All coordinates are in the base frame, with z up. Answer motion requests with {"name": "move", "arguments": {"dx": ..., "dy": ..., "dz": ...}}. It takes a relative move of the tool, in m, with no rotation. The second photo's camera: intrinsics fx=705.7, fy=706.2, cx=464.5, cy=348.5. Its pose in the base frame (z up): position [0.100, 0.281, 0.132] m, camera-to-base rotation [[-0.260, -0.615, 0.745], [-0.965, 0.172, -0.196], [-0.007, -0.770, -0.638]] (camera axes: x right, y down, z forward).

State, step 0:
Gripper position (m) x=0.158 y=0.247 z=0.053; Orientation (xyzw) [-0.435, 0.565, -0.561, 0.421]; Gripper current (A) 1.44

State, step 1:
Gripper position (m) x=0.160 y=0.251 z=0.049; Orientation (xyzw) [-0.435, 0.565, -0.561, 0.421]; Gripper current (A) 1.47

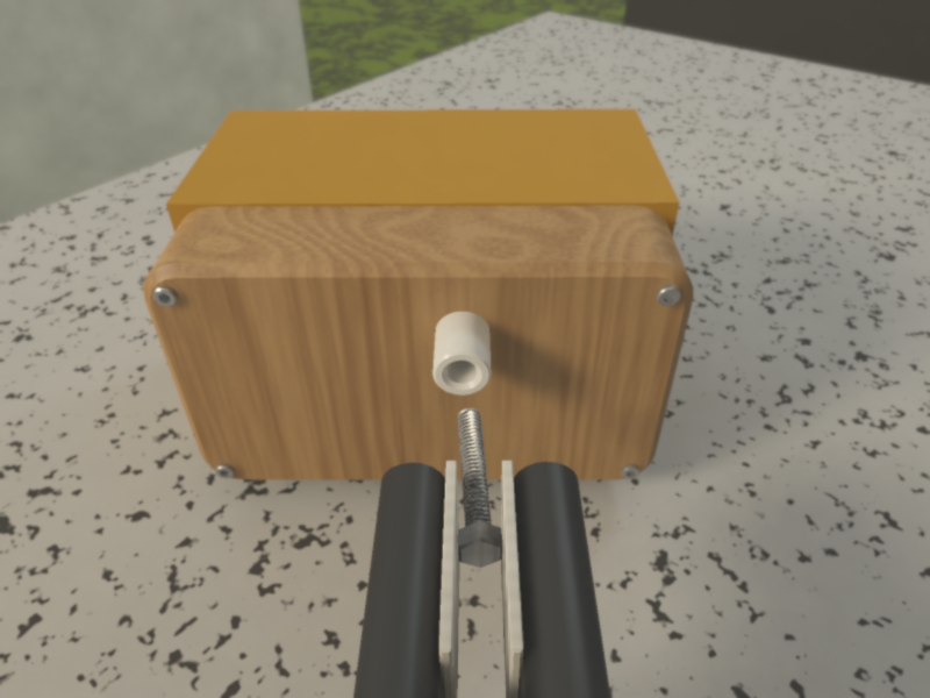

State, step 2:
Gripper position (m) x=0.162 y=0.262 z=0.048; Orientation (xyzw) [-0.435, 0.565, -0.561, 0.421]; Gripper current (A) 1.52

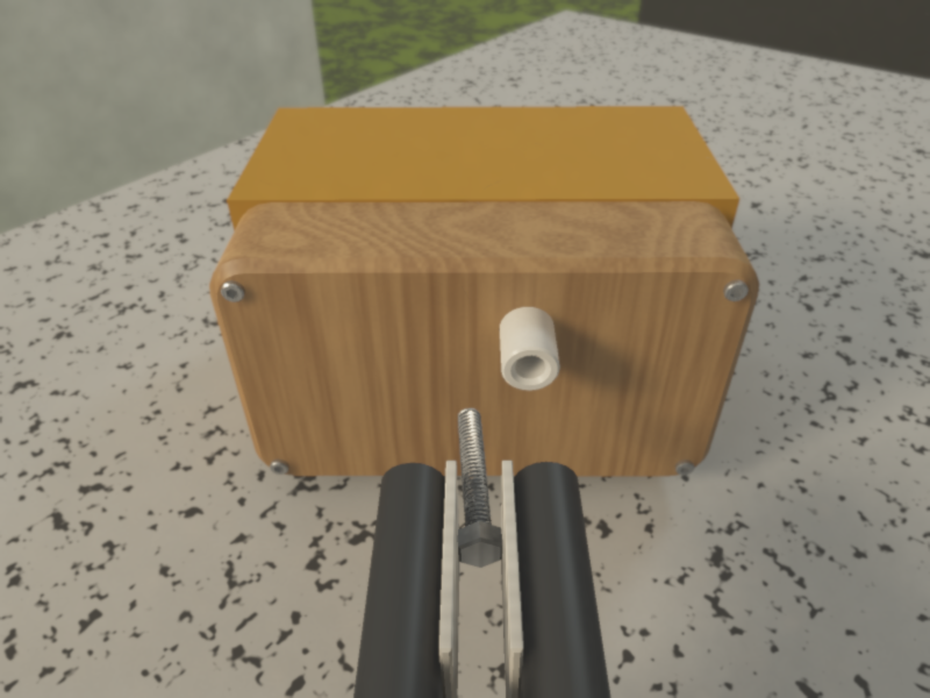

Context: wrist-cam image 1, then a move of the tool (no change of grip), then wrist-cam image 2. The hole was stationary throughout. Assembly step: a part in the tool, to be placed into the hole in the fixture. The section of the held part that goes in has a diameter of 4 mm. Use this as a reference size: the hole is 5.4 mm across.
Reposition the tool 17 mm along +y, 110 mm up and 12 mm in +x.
{"name": "move", "arguments": {"dx": 0.012, "dy": 0.017, "dz": 0.110}}
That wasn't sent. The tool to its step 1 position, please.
{"name": "move", "arguments": {"dx": -0.002, "dy": -0.011, "dz": 0.001}}
